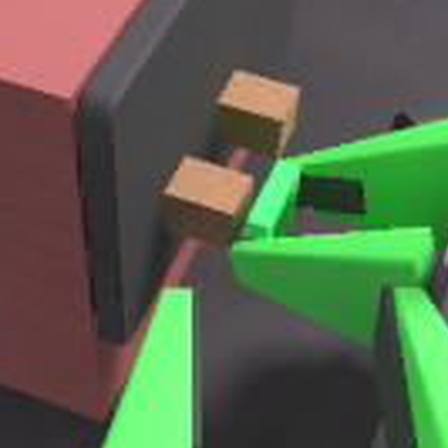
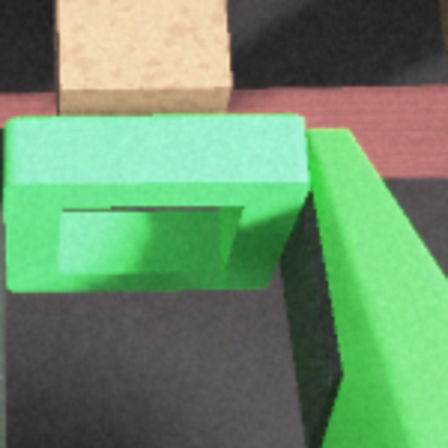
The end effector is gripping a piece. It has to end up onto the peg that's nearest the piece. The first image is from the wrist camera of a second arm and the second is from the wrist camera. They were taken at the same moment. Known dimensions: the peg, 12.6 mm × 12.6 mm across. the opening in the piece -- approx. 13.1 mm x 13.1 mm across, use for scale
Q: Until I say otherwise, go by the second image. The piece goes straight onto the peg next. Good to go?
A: Yes. It's lined up and straight, so guide it straight on.
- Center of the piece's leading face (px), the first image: [259, 220]
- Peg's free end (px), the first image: [241, 214]
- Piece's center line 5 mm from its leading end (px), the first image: [279, 226]
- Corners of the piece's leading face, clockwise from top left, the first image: [279, 156], [271, 219], [239, 281], [245, 221]
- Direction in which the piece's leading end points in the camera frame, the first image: [-0.92, -0.33, 0.22]
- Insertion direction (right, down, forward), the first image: [-0.92, -0.33, 0.21]
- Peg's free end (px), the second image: [140, 126]
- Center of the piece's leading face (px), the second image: [143, 177]
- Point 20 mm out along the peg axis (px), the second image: [152, 374]
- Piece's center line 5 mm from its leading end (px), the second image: [145, 237]
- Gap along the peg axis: 4.2 mm
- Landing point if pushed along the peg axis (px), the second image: [140, 128]
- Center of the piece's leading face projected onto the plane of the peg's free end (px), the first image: [241, 214]
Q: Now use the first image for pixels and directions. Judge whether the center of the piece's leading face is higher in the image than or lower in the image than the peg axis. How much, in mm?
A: 0.1 mm lower
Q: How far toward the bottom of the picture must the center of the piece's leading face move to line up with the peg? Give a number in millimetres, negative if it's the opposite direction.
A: -0.1
